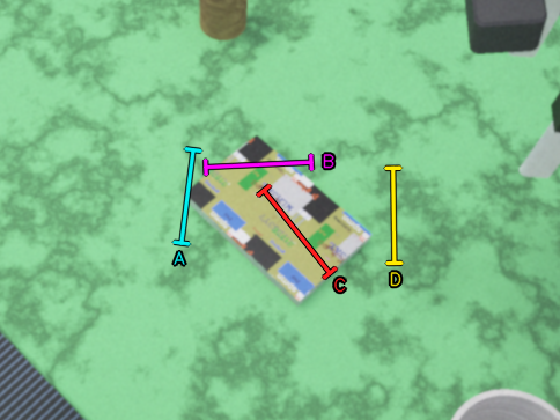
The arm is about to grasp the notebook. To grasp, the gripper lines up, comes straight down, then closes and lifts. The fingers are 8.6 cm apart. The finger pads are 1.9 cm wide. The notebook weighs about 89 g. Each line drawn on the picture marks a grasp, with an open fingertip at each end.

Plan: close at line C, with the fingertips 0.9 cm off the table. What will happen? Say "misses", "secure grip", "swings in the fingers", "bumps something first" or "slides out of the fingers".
bumps something first
